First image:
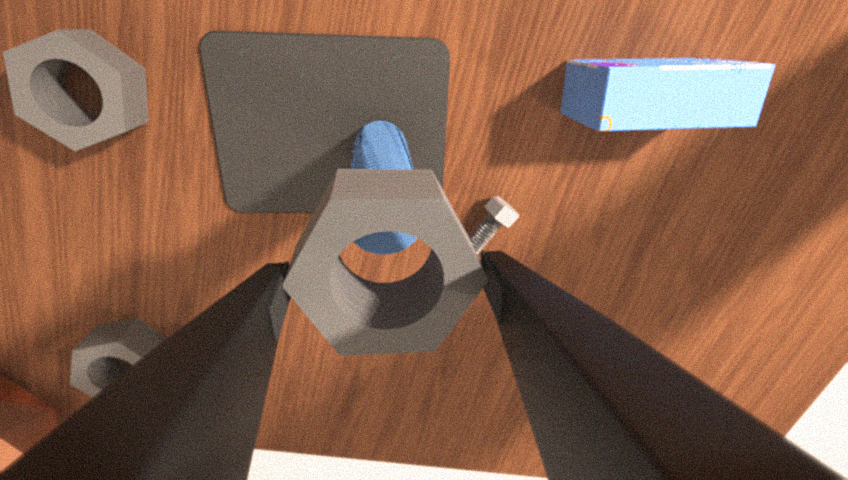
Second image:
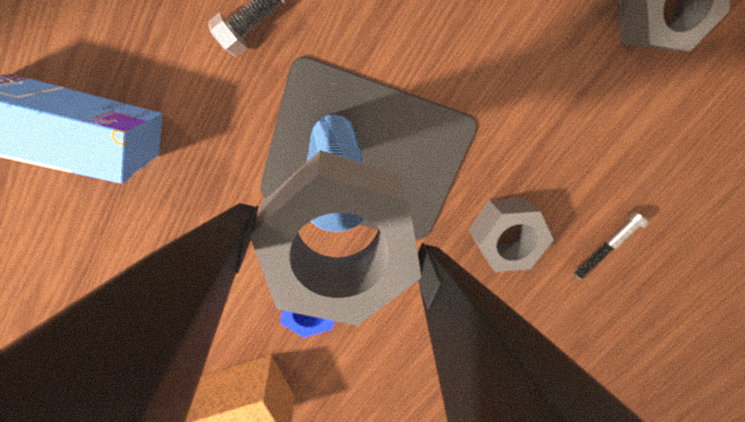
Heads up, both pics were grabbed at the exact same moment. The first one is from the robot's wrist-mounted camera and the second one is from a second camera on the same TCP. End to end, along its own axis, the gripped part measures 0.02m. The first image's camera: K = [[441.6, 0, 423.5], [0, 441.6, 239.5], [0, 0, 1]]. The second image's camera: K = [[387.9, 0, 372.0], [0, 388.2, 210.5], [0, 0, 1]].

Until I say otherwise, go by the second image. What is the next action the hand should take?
It's lined up and straight, so guide it straight on.
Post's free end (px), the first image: (384, 220)
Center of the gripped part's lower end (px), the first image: (385, 241)
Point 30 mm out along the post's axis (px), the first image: (386, 272)
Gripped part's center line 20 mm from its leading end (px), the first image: (387, 282)
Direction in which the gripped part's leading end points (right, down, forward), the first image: [-0.11, -0.43, 0.89]
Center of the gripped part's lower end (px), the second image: (338, 221)
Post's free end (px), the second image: (337, 201)
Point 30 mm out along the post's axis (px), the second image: (339, 247)
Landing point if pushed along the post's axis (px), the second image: (337, 202)
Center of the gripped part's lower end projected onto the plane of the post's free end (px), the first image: (384, 219)
